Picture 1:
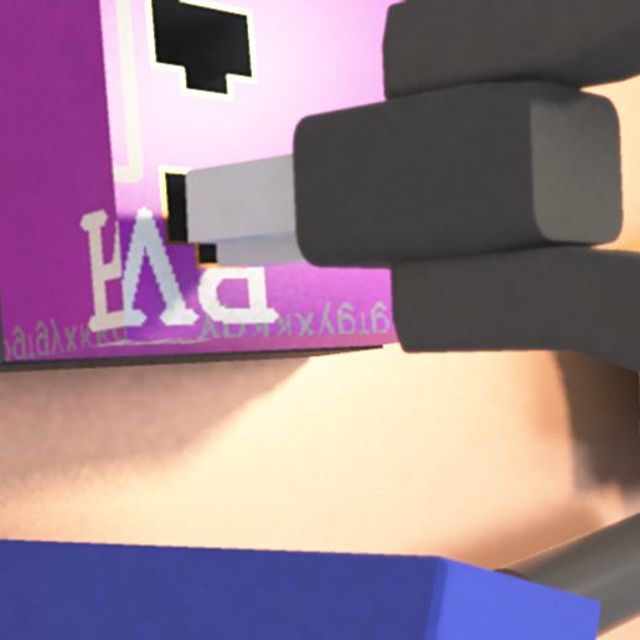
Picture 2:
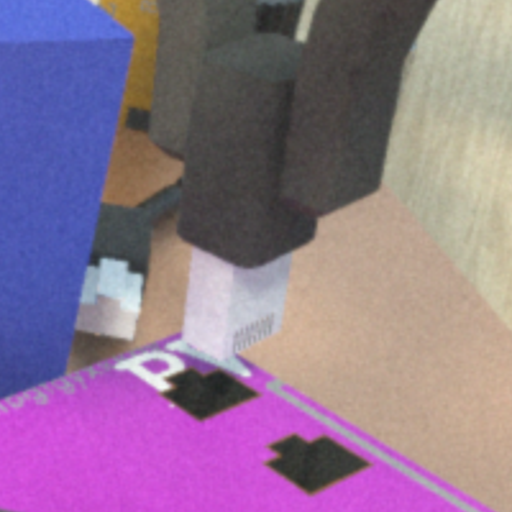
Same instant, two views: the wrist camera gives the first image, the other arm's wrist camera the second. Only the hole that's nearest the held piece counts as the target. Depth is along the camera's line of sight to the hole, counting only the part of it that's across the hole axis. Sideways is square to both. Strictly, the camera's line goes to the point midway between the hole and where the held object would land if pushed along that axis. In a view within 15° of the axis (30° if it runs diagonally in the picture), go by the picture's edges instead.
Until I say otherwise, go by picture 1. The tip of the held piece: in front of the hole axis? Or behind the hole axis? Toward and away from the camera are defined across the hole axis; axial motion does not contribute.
In front

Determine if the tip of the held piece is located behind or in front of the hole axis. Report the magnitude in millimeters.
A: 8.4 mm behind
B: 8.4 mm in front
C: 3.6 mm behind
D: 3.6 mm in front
D
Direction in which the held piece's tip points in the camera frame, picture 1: [-0.80, 0.02, 0.60]

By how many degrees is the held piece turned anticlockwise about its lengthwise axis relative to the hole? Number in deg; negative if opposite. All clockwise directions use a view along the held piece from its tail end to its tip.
0
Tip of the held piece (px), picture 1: [233, 210]

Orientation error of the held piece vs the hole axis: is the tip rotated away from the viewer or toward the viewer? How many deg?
4° toward

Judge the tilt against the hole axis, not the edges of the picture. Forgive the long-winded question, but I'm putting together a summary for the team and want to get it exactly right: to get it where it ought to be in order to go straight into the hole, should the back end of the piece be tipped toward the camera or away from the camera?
Toward

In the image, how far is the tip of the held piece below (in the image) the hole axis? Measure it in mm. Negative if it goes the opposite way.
0.5

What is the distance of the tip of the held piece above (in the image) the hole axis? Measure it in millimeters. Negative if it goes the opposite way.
-0.5
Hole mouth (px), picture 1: [216, 209]
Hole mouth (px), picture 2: [210, 394]
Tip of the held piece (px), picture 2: [230, 337]
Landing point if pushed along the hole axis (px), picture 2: [218, 382]

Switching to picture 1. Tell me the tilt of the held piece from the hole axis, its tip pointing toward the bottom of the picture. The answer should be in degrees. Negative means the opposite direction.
-5
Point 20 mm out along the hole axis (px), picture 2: [246, 265]
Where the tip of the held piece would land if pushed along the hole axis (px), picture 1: [190, 221]
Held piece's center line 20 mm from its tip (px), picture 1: [389, 189]
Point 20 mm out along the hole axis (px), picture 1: [345, 173]

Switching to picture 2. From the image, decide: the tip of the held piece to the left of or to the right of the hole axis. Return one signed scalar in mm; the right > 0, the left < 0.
0.6

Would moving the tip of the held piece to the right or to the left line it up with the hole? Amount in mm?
0.6 mm left

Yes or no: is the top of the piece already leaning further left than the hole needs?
yes

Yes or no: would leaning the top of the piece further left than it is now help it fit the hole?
no
